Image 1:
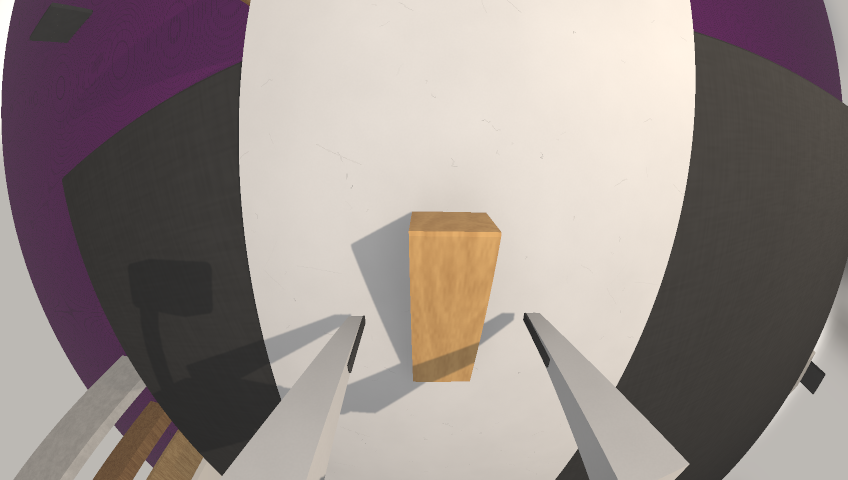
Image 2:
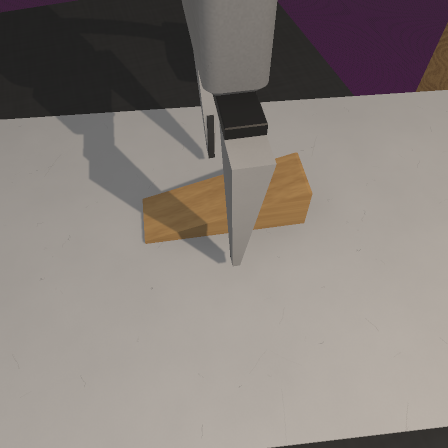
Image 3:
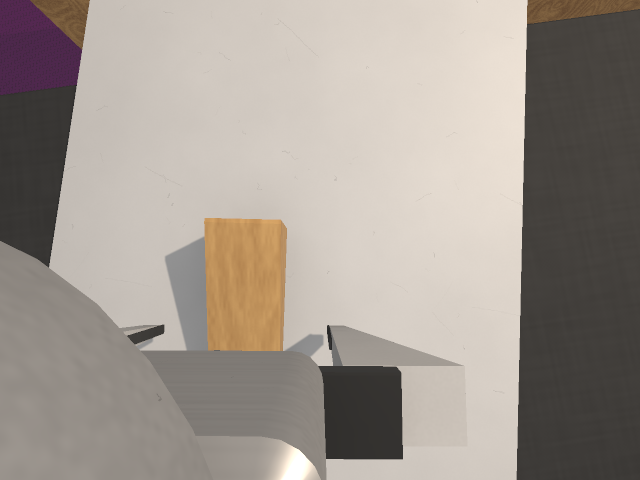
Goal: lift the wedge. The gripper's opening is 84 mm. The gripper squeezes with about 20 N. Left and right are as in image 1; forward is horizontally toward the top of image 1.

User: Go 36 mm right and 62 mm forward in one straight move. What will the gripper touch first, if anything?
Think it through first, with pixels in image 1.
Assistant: Path of the gripper's tip: [445, 319] to [526, 201]
Height above the table: 10 mm to 10 mm
After 51 mm, a finger hits the wedge at [409, 258].
Answer: The wedge
